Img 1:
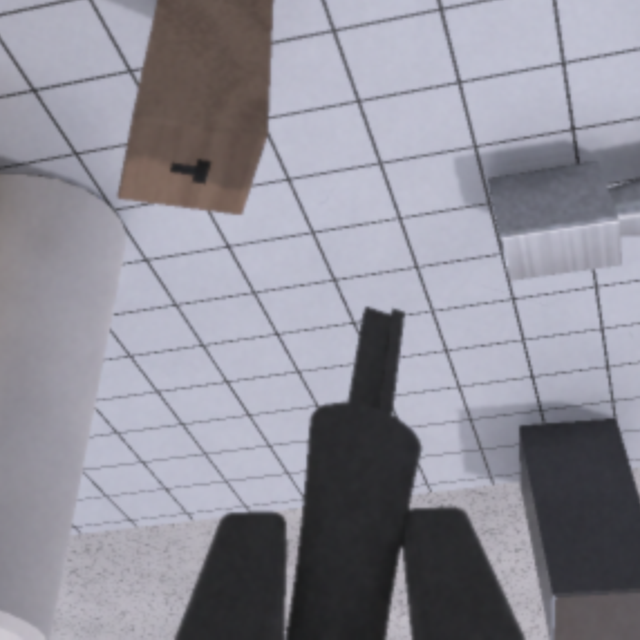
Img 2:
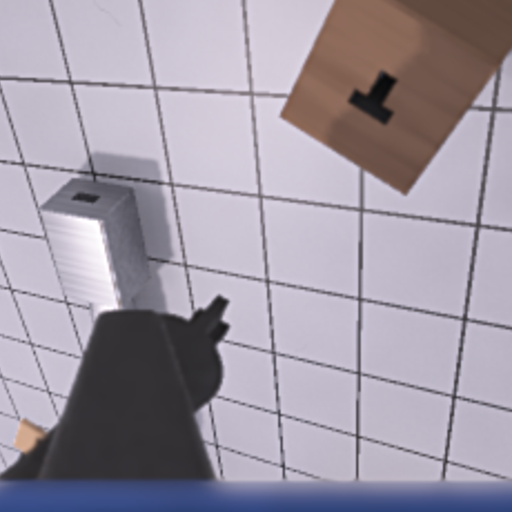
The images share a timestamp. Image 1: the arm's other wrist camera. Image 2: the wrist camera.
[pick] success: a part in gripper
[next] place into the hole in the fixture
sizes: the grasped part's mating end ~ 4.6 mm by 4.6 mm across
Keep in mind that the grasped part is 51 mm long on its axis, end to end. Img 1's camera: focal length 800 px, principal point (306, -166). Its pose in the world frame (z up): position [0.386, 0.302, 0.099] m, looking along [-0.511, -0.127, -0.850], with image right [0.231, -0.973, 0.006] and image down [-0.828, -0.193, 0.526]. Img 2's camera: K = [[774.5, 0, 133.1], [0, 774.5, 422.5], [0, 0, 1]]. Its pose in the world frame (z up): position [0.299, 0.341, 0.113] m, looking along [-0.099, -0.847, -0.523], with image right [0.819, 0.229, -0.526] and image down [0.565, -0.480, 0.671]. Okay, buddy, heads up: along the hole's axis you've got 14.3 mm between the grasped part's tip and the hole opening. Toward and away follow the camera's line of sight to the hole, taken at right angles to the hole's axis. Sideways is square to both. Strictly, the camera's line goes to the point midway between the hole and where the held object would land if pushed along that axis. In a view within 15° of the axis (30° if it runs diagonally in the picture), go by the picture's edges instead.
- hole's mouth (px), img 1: (189, 170)
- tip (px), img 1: (382, 315)
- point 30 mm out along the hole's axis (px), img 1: (154, 438)
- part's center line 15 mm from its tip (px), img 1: (361, 456)
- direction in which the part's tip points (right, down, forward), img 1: [0.22, -0.47, 0.85]
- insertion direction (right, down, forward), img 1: [-0.01, -0.53, 0.85]
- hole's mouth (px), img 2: (377, 94)
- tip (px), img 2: (218, 311)
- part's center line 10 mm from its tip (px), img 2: (184, 349)
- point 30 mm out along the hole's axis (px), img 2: (249, 254)
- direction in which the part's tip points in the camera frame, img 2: [0.46, -0.54, 0.71]
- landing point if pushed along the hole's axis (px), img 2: (268, 247)
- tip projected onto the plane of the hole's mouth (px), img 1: (373, 206)
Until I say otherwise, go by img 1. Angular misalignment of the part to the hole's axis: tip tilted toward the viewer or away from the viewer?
away
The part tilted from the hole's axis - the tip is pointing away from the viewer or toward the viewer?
away
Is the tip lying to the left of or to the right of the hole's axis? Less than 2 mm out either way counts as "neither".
right
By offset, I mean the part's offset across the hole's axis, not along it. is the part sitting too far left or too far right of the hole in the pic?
too far right
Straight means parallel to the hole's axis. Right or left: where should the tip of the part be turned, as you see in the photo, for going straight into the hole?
left
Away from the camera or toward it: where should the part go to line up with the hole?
Toward it
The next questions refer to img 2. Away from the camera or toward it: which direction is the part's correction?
Toward the camera.
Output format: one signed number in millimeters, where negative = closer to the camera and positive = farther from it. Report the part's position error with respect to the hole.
25.6
